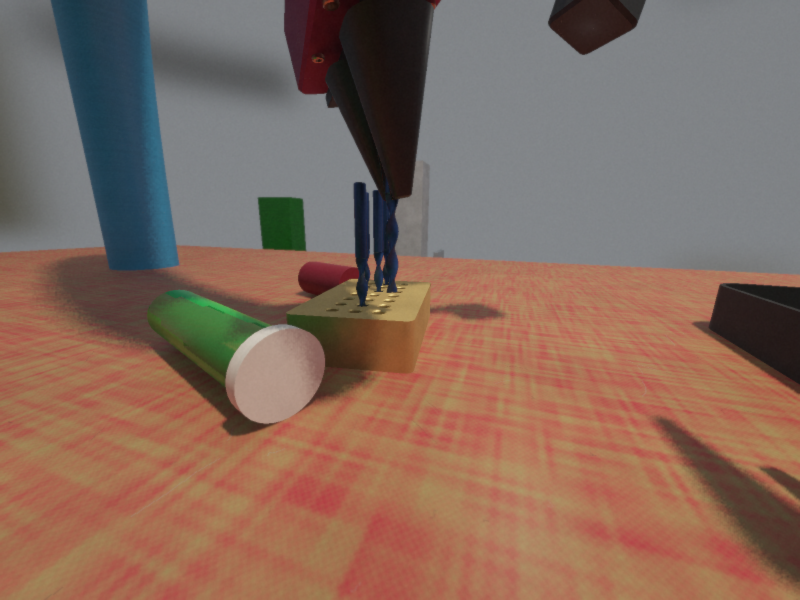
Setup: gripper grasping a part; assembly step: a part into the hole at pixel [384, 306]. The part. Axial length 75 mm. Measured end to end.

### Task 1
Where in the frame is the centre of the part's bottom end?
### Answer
[392, 292]
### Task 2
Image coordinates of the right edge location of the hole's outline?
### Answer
[390, 306]
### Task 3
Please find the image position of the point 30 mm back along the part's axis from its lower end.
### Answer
[392, 222]
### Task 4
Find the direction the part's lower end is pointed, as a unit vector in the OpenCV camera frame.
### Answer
[-0.01, 0.97, 0.23]
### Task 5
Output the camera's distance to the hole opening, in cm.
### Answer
15.0 cm
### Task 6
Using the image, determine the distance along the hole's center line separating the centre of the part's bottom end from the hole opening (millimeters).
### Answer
9 mm
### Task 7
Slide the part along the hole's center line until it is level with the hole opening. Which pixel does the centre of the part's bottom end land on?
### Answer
[391, 311]
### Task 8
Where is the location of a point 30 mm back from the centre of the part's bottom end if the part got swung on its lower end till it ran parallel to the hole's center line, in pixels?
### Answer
[392, 222]
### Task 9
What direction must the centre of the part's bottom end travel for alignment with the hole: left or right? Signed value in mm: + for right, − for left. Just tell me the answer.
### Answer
-4
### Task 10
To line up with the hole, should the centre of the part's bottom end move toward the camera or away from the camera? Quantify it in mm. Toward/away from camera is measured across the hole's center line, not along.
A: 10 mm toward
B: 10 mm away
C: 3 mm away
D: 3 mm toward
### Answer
B
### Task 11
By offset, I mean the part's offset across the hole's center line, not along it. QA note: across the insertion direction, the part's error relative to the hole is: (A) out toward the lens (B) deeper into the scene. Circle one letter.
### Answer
A
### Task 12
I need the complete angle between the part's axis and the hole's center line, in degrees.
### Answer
0°
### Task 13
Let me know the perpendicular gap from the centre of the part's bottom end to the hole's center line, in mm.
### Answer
11 mm
